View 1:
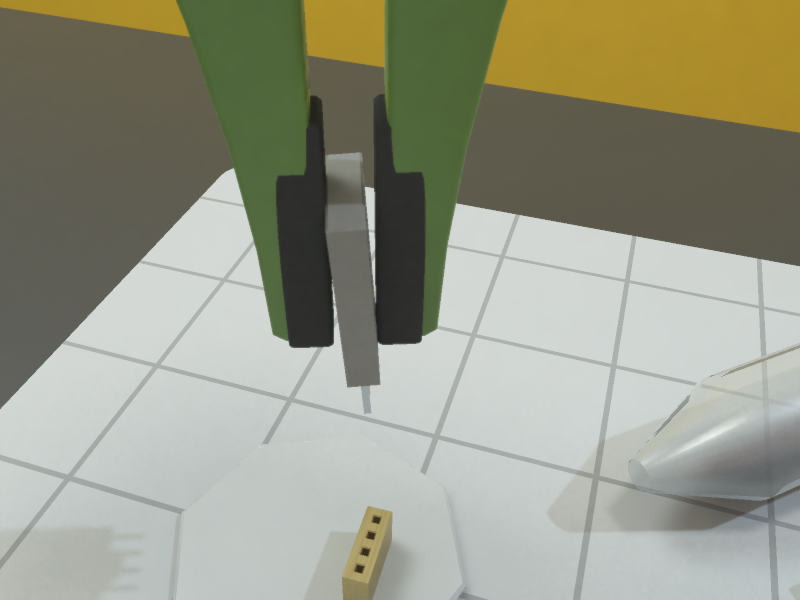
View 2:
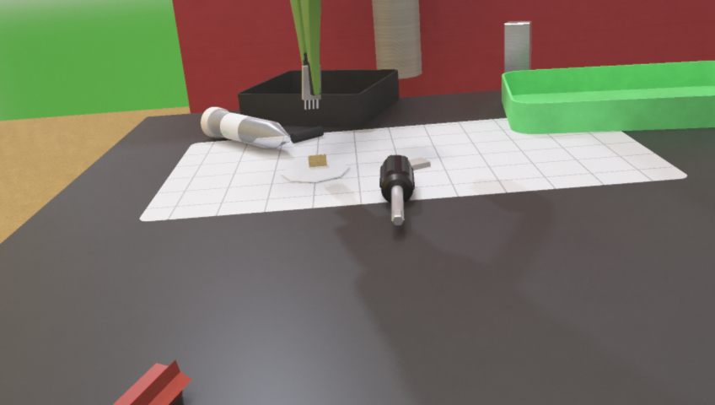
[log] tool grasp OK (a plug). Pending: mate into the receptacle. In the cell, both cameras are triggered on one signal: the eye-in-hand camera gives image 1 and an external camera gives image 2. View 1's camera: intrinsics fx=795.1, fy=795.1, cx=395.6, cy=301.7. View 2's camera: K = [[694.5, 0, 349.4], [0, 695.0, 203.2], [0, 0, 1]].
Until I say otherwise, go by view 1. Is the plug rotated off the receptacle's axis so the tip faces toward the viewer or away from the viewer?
Away

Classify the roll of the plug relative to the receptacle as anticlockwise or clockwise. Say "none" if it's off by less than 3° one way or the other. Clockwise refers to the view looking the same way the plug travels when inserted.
Anticlockwise

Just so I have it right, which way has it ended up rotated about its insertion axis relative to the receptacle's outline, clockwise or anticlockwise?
Anticlockwise

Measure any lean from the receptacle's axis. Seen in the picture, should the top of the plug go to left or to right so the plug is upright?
right

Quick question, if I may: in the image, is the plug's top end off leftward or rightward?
It is off 3° leftward.

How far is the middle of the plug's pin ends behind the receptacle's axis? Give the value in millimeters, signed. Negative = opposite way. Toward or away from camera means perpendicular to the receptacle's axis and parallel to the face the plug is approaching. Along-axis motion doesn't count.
1

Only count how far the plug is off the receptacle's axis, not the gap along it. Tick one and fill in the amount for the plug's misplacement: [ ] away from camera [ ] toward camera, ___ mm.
Away from camera, 1 mm

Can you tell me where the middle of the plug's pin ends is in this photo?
(366, 382)

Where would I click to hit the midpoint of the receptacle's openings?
(368, 543)

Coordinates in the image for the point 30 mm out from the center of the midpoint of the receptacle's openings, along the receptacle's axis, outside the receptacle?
(365, 433)

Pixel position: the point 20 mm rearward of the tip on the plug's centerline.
(355, 285)

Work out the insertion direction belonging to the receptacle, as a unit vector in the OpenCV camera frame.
[-0.01, 0.76, 0.64]

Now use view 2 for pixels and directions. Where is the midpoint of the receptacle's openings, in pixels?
(317, 155)

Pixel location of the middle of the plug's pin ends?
(311, 108)

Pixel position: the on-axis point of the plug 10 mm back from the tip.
(311, 96)

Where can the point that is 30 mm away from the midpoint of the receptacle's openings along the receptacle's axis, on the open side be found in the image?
(313, 121)

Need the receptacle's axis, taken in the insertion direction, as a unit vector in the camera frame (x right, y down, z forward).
[0.08, 0.93, 0.35]

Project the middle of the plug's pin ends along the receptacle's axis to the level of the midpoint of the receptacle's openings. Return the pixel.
(316, 155)

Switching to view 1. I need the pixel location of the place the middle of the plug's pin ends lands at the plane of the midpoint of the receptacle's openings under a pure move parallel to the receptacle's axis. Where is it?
(369, 539)
